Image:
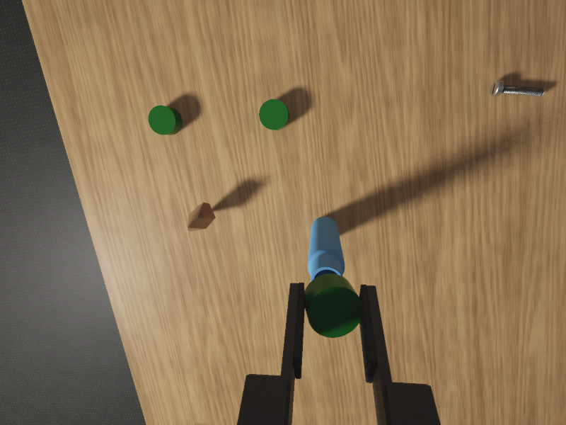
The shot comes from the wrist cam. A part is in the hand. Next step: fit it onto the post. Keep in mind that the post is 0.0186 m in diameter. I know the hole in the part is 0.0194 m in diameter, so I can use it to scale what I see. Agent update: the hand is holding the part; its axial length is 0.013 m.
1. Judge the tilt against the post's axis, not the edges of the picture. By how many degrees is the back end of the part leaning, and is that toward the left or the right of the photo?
11°, toward the right.

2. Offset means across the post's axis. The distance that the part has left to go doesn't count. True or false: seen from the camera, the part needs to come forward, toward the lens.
False
